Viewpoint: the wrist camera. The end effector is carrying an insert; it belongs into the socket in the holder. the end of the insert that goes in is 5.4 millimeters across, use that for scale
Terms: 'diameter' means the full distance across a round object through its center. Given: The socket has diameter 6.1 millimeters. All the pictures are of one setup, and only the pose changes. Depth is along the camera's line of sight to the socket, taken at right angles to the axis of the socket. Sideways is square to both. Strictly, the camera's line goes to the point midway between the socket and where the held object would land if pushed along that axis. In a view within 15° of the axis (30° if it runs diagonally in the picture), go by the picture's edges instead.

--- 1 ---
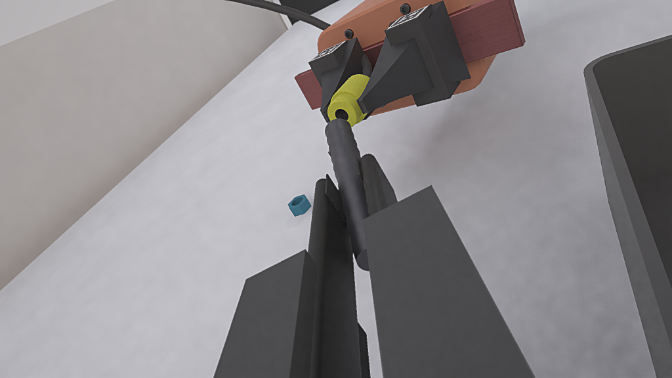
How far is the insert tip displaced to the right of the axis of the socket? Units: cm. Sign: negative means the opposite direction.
0.1
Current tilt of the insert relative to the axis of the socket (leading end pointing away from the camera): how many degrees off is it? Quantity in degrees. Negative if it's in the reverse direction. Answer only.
21
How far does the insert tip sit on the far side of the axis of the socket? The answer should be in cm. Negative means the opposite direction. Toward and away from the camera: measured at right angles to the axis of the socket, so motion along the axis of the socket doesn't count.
-0.2

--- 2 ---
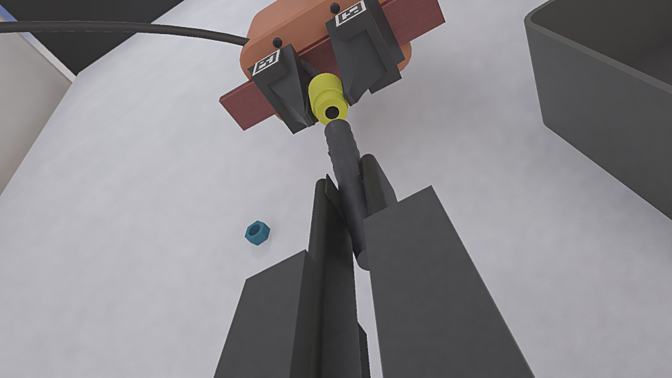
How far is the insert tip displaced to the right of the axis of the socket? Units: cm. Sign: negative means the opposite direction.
0.0
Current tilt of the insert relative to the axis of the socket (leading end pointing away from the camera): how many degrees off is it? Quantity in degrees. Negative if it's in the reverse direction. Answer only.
0
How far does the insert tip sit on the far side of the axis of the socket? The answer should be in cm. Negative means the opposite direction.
0.0

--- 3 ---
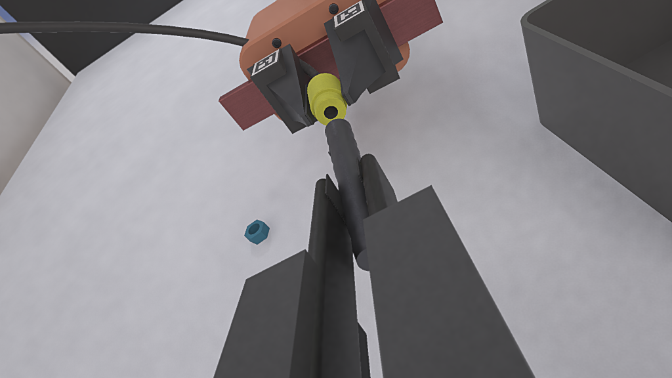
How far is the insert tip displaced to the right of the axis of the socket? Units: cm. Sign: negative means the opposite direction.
0.1
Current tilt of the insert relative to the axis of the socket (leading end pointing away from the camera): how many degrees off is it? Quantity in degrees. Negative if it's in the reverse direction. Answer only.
0
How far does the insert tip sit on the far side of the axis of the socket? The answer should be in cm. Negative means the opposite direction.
-0.1

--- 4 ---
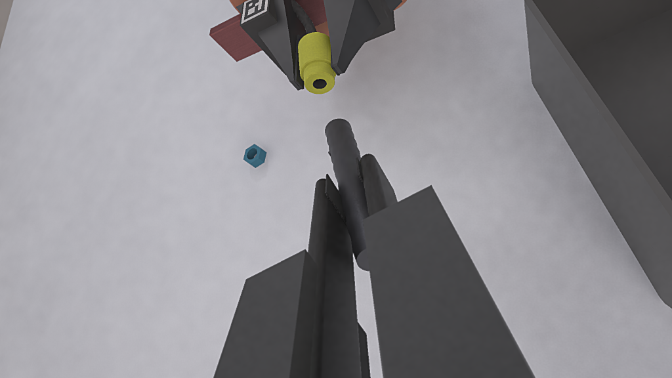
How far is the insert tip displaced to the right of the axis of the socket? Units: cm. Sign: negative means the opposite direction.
0.5
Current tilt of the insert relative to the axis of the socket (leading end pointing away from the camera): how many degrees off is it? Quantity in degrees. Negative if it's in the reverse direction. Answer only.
22
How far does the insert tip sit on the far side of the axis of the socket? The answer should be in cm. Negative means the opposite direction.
-0.2
